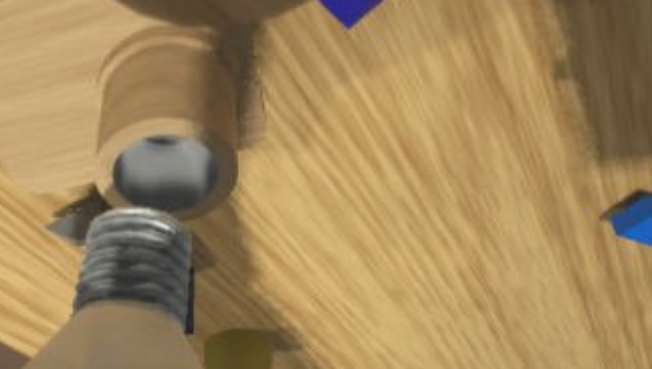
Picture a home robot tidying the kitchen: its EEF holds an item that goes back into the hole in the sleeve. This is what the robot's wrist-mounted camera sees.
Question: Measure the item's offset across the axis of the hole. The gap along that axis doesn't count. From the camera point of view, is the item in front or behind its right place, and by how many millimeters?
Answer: Behind, 2.7 mm
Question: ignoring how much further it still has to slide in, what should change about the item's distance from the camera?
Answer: make it closer
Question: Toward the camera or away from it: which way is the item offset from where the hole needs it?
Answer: Away
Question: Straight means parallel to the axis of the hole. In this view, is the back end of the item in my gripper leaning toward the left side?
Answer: Yes
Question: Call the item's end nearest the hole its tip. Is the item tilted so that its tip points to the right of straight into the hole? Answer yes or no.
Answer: yes
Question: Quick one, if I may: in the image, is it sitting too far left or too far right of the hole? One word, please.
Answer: left
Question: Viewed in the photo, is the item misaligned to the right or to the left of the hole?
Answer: Left
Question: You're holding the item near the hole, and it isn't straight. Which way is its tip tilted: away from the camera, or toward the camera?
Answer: toward
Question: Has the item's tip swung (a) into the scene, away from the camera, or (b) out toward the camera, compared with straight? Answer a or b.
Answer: b
